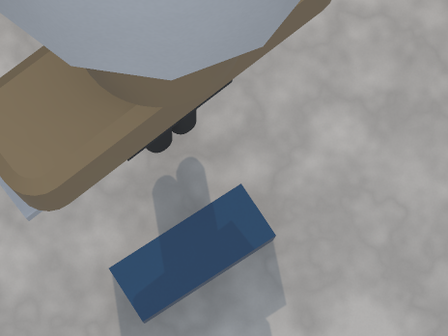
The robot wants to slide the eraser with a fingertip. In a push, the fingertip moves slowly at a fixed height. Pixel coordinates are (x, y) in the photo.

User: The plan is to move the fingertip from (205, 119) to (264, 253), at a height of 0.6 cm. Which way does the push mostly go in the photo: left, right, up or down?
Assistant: down

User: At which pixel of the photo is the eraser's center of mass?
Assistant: (192, 254)

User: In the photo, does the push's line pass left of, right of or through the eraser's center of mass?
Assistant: Right of it

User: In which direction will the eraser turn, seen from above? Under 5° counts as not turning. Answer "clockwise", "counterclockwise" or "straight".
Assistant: clockwise
